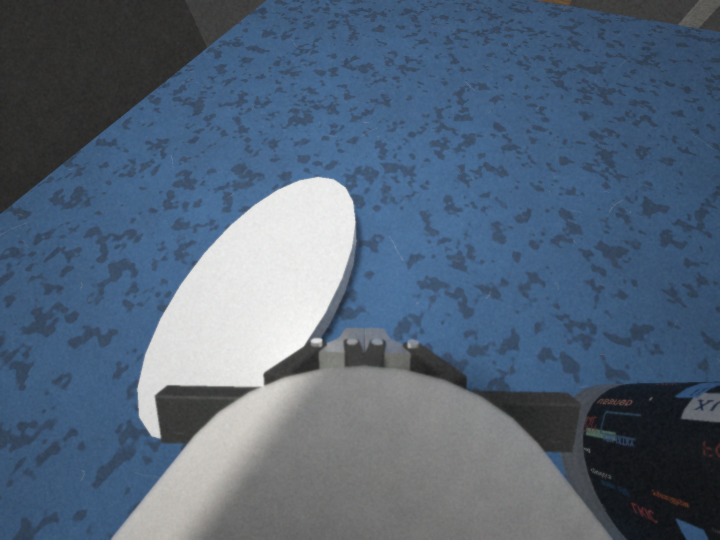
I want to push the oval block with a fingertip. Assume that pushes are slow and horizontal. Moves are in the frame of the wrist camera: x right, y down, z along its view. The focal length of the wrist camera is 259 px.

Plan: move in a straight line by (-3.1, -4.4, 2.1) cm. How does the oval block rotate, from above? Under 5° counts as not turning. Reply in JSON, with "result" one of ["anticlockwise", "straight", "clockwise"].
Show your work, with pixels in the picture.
The push goes from (364, 340) to (310, 256).
In the picture, it goes mostly up.
The center of mass is at (268, 288).
The push's line passes right of the center of mass.
Pushing up, right of the center of mass, turns it counterclockwise.
Answer: {"result": "anticlockwise"}
